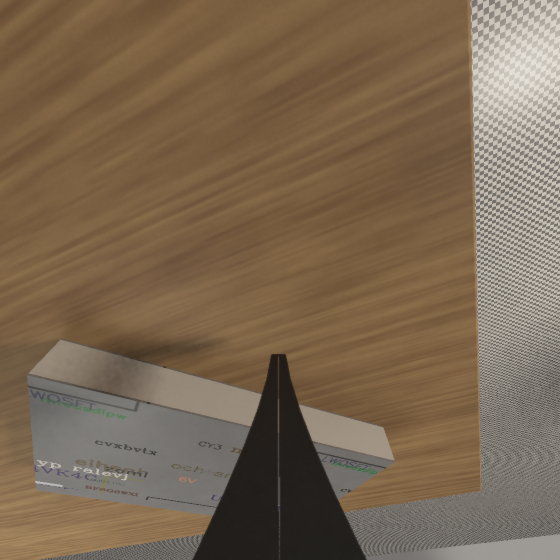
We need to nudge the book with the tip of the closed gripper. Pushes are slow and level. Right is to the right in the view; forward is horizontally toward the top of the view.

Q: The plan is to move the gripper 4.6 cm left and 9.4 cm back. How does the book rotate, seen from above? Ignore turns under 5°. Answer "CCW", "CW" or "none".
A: none
